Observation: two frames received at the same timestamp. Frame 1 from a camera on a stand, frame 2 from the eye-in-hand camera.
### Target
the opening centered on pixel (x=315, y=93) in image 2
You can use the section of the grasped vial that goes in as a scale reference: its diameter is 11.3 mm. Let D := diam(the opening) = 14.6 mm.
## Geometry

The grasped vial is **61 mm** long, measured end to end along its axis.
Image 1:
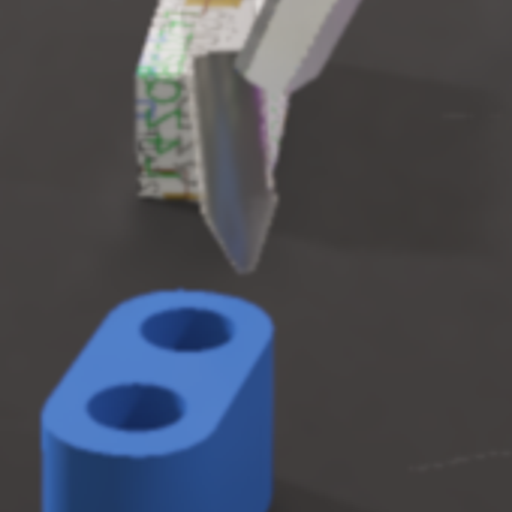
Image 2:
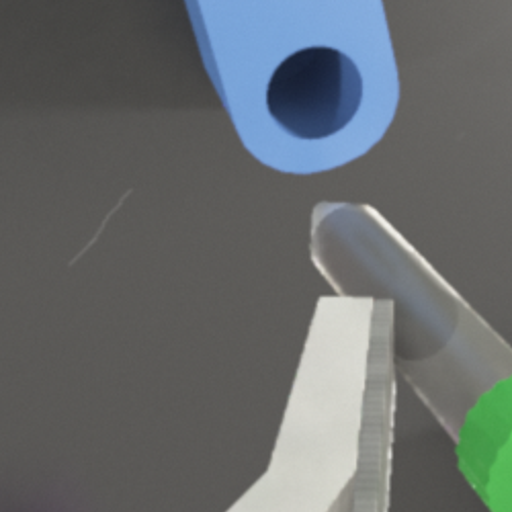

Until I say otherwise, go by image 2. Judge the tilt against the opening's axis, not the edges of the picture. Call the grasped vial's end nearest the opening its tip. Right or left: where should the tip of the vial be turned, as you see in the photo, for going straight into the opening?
right
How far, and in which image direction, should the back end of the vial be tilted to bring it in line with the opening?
7° to the left
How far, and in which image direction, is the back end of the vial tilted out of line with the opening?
7° to the right
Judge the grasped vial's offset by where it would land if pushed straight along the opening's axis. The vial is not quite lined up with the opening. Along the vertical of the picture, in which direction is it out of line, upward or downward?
Downward
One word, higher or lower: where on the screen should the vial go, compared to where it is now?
higher
